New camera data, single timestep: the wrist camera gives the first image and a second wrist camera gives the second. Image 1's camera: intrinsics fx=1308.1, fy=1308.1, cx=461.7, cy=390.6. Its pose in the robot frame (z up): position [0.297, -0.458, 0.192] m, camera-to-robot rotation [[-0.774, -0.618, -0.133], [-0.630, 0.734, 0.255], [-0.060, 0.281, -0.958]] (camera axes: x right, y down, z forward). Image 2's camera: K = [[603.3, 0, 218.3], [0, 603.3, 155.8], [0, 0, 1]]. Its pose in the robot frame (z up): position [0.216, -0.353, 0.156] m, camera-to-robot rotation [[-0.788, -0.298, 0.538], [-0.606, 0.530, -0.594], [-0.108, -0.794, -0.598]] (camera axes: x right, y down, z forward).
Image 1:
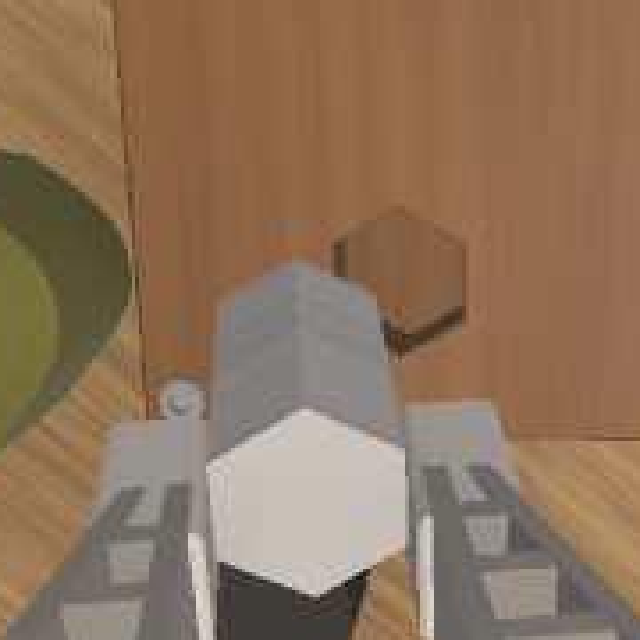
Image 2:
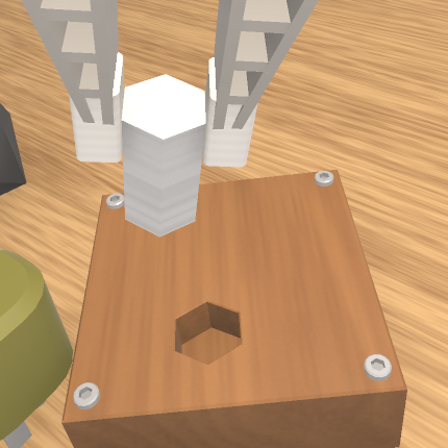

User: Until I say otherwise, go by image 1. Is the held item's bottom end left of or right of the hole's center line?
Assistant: Left
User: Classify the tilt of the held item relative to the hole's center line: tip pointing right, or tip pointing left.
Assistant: Left
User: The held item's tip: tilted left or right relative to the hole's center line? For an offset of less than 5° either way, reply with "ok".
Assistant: Left
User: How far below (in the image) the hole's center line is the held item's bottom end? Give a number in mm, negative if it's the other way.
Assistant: -3
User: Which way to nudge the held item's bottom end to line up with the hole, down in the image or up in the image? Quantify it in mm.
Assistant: Down, 3 mm
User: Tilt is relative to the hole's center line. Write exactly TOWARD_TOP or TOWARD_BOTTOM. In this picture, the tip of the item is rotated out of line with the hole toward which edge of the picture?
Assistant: TOWARD_TOP
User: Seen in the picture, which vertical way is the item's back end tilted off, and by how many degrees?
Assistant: Down, 11°
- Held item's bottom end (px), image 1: [299, 339]
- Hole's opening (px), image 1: [398, 283]
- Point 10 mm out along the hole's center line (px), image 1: [390, 299]
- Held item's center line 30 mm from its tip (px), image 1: [309, 505]
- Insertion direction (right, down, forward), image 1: [0.06, -0.28, 0.96]
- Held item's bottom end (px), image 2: [160, 204]
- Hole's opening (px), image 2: [207, 330]
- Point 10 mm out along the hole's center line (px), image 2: [202, 305]
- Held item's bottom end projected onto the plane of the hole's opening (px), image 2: [187, 323]
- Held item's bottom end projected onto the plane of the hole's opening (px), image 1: [357, 260]
